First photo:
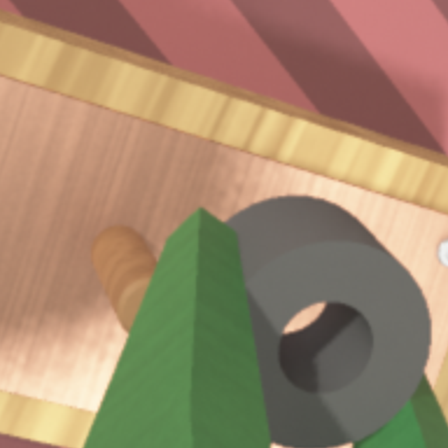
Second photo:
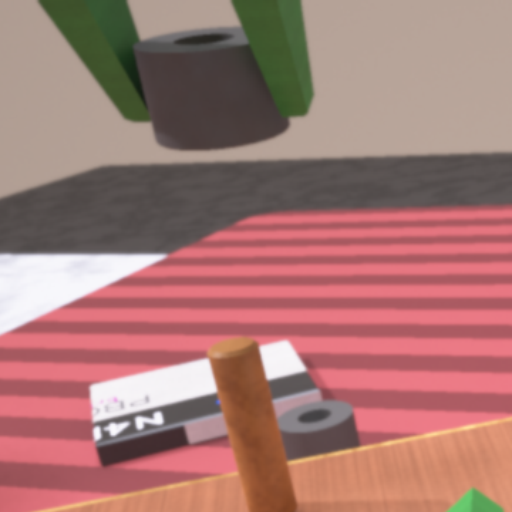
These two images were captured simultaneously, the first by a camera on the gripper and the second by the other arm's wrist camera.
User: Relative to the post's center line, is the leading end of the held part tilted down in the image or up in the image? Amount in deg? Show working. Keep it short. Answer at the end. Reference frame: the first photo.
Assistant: Leading end at (286, 290)
10 mm back along its center line: (313, 329)
If it were straight, that would be at (313, 319)
The difference has a component of 10.2 px down in the image
At about 10.21 px/mm, that's 10.2 / 10.21 = 1.0 mm
Its tail end leans asin(1.0 / 10) = 6° that way, so its leading end points up in the image
Final answer: Up, 6 degrees
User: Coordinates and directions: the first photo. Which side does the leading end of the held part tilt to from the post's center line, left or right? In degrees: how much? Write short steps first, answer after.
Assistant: Leading end at (286, 290)
10 mm back along its center line: (313, 329)
If it were straight, that would be at (313, 319)
The difference has a component of 0.5 px left
At about 10.22 px/mm, that's 0.5 / 10.22 = 0.0 mm
Its tail end leans asin(0.0 / 10) = 0° that way
Final answer: 0 degrees
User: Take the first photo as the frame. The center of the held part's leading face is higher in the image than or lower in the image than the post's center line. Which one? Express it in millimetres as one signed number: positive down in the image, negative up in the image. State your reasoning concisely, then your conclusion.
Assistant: Leading end at (286, 290), post at (150, 310)
Gap along the axis ≈ 30.6 mm
Pushed straight on, it lands at (223, 225)
Its miss has a component of 80.0 px up in the image
Scale that way ≈ 7.85 px/mm
Offset = 80.0 / 7.85 = 10.2 mm
Final answer: -10.2
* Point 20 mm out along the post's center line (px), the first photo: (179, 362)
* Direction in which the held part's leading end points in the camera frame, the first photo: [-0.28, -0.24, 0.93]
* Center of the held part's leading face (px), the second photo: (224, 133)
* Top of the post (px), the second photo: (232, 344)
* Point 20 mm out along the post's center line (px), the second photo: (201, 221)
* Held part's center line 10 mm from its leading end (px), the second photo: (210, 68)
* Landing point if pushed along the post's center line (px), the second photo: (267, 315)
